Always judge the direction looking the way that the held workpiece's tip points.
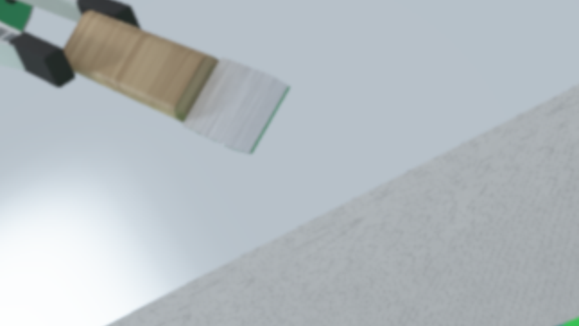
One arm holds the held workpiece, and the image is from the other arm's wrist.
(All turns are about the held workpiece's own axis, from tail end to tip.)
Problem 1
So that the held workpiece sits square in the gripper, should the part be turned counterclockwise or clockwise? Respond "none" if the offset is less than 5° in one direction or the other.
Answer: counterclockwise
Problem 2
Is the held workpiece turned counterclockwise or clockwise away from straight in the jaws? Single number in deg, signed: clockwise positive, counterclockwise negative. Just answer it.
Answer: 30
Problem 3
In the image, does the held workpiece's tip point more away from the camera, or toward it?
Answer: toward
